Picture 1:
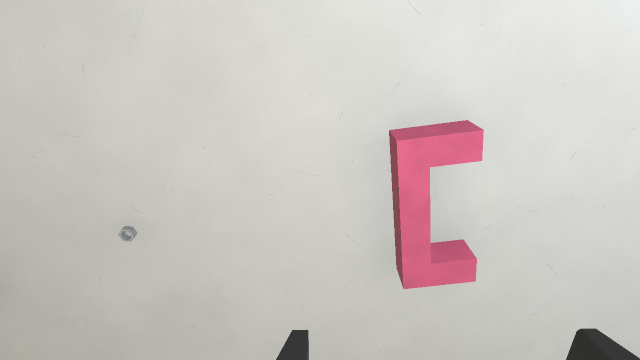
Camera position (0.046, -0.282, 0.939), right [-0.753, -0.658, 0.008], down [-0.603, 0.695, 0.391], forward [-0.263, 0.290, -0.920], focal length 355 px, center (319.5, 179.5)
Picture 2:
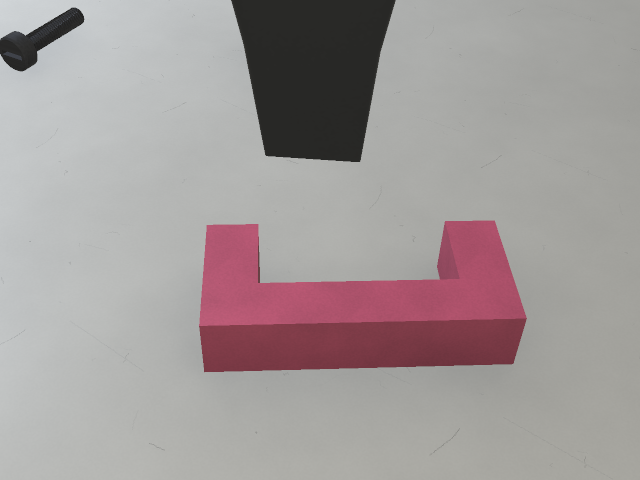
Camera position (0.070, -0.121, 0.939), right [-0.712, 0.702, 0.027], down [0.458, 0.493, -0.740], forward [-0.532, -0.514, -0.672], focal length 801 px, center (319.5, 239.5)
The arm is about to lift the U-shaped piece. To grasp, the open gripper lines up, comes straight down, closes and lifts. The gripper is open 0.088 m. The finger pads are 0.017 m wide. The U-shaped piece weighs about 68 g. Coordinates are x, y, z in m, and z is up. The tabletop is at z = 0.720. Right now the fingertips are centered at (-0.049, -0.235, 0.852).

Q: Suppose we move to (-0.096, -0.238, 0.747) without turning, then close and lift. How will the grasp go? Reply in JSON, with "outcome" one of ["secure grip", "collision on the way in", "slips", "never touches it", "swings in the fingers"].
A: {"outcome": "never touches it"}

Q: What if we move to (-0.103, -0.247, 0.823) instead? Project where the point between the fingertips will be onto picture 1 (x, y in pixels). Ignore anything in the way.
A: (518, 334)

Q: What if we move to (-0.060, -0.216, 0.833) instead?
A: (406, 346)

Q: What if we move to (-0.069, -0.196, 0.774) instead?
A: (368, 290)

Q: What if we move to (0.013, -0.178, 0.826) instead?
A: (210, 298)

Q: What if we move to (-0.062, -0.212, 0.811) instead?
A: (392, 315)
